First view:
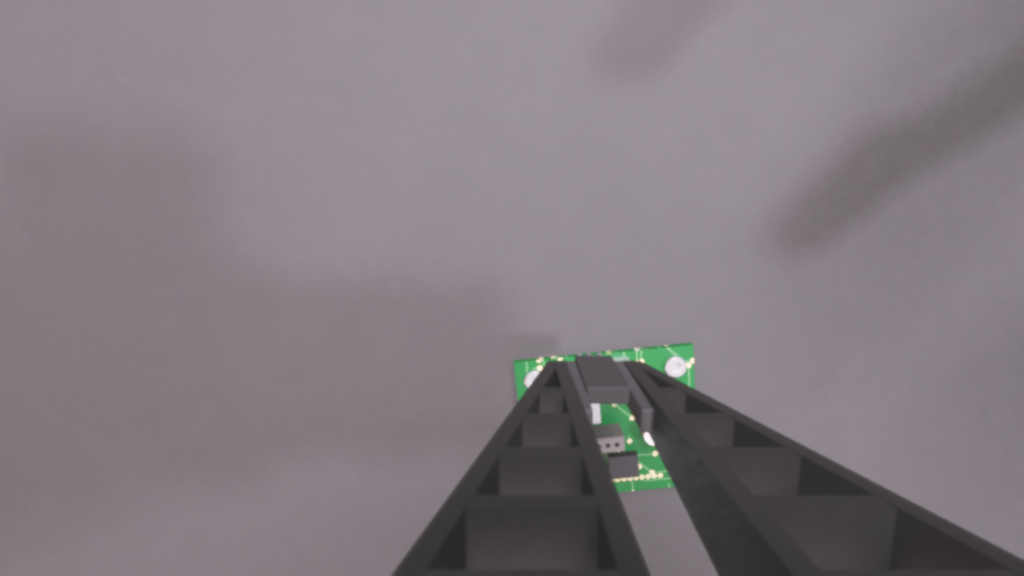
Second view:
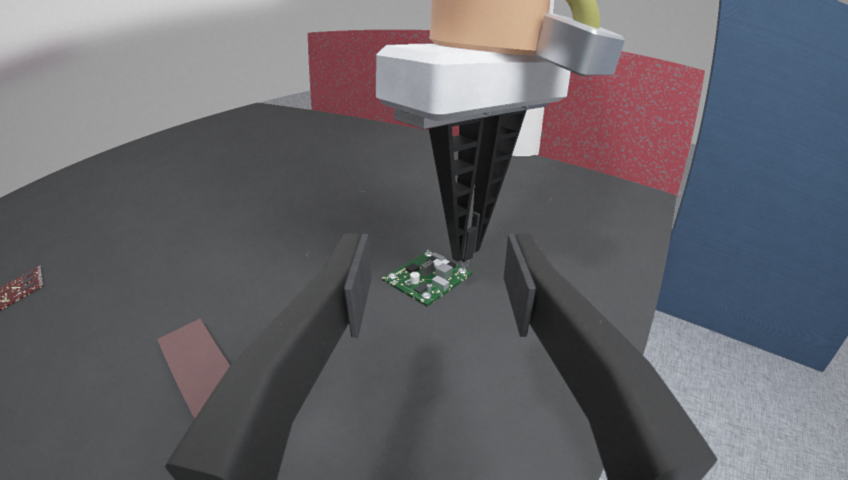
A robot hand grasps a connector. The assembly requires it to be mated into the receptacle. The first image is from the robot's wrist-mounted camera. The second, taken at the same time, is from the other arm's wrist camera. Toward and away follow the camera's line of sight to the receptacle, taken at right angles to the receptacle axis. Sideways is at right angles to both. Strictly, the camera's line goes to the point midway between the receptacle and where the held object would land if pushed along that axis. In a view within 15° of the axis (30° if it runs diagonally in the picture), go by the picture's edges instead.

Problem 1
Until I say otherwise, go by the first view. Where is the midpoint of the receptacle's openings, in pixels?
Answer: [607, 445]

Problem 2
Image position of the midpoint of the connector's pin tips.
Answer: [588, 353]

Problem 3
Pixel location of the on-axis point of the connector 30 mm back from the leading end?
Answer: [607, 394]

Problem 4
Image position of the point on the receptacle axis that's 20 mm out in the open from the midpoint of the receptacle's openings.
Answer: [622, 486]

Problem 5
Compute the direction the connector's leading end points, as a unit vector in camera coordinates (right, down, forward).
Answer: [0.01, -0.15, 0.99]

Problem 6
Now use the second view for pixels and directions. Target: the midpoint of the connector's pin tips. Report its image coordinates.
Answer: [465, 268]

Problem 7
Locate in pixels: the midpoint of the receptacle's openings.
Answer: [427, 263]

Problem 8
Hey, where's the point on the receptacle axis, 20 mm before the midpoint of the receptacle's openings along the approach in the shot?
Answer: [428, 239]

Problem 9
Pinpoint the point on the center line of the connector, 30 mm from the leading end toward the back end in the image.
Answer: [470, 230]

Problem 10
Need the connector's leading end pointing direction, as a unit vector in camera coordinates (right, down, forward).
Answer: [-0.07, 0.84, 0.53]

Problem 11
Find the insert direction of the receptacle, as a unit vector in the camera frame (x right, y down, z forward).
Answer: [-0.02, 0.86, 0.51]

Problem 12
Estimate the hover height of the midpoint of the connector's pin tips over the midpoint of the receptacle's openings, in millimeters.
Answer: 7.7 mm

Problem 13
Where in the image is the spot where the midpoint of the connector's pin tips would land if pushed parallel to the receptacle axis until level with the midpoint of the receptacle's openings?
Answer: [464, 277]

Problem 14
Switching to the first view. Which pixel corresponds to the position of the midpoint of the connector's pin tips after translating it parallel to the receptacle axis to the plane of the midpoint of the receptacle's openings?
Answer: [584, 344]

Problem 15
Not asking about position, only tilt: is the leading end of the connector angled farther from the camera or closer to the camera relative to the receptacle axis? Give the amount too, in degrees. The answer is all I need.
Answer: Farther, 4 deg

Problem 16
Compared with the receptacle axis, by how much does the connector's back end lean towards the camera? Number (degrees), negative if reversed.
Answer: 4

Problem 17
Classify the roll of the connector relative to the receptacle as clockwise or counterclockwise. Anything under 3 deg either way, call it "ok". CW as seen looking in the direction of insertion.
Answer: Clockwise

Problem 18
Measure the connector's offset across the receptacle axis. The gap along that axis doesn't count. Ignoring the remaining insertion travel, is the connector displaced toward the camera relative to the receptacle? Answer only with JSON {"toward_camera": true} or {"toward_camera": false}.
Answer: {"toward_camera": true}

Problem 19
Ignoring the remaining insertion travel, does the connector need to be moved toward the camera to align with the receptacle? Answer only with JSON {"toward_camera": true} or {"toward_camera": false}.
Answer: {"toward_camera": false}

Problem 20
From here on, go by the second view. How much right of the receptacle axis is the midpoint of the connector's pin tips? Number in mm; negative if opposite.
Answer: 26.2
